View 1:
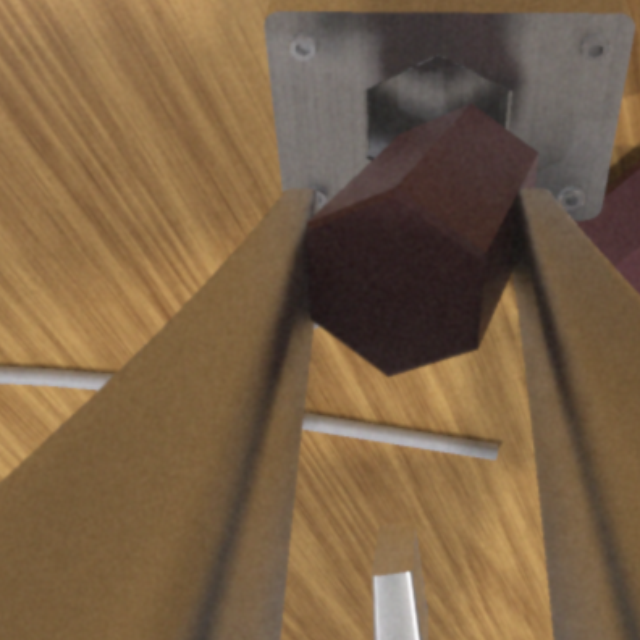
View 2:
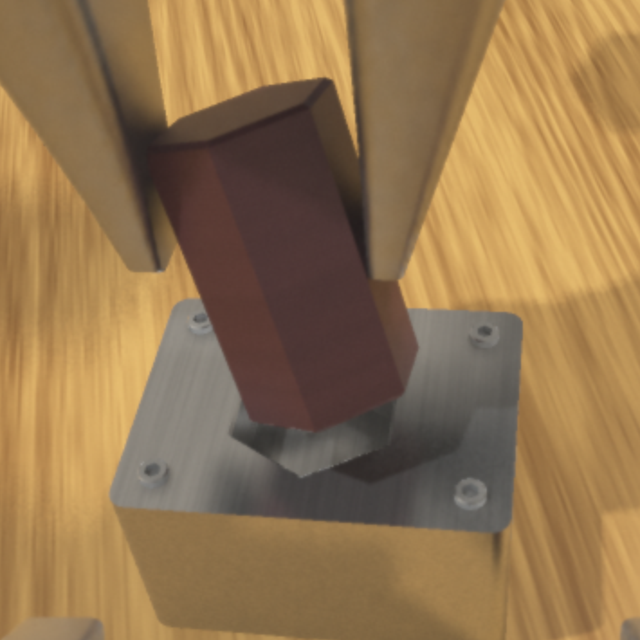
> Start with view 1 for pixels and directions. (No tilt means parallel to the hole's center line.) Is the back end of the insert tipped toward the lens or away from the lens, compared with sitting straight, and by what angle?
Toward the lens, 21°

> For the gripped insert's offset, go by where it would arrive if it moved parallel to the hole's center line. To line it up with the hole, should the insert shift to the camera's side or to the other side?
the camera's side

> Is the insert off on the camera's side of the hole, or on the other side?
the other side

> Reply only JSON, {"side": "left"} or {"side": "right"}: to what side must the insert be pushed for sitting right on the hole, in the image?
{"side": "left"}

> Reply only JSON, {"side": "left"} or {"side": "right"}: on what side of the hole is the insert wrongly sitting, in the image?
{"side": "right"}

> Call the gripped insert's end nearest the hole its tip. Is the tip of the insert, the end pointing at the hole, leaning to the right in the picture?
Yes

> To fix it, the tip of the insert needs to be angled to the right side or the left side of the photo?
It needs to be angled to the left side.
